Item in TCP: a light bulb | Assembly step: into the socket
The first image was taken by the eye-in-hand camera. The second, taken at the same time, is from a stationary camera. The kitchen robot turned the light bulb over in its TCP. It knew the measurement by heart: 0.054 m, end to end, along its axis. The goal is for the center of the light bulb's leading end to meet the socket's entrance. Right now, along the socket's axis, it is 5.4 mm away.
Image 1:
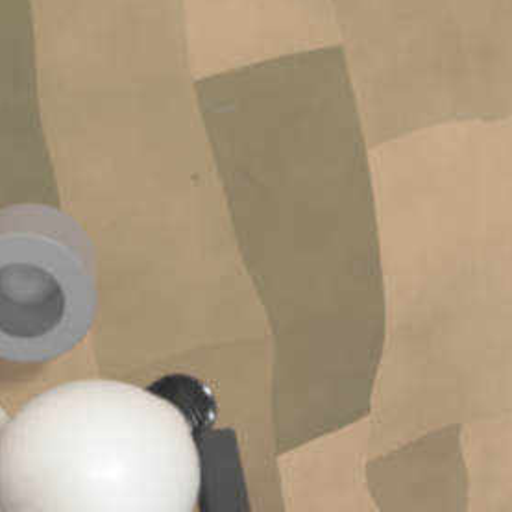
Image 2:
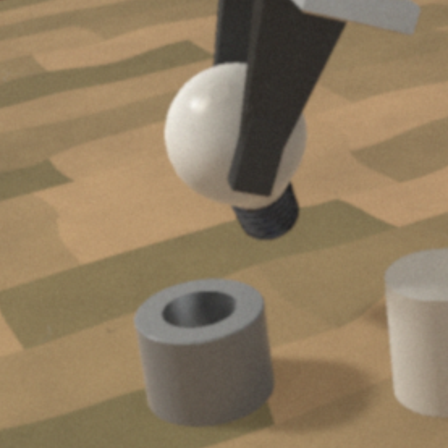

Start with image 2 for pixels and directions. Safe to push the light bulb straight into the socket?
Not yet. Tilt the light bulb's tail end 10° to the right and 33° away from the viewer, pivoting on its leading end. Shift the light bulb 0.0206 m to the left and 0.0368 m toward the viewer. Then slide it straight in.
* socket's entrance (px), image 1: (22, 301)
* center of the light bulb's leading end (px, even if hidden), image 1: (182, 406)
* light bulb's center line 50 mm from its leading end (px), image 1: (53, 505)
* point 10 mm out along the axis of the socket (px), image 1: (16, 323)
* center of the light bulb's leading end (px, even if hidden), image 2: (269, 214)
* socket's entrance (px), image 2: (199, 308)
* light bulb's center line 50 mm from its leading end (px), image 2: (223, 103)
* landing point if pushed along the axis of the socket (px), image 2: (272, 232)
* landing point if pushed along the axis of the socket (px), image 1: (179, 393)
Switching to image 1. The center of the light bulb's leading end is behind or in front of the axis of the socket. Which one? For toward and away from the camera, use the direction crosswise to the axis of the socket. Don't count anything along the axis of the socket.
behind
